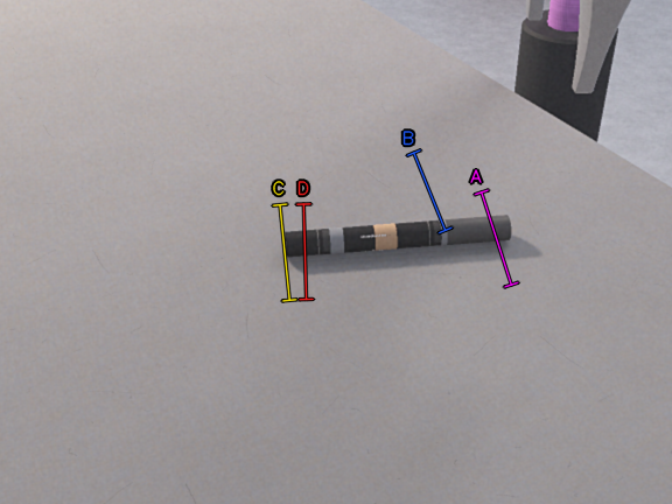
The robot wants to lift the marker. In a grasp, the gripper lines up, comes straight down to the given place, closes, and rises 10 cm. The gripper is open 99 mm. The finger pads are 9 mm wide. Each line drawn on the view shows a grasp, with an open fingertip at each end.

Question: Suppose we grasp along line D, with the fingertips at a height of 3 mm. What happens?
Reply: It's held firmly, and lifts cleanly.
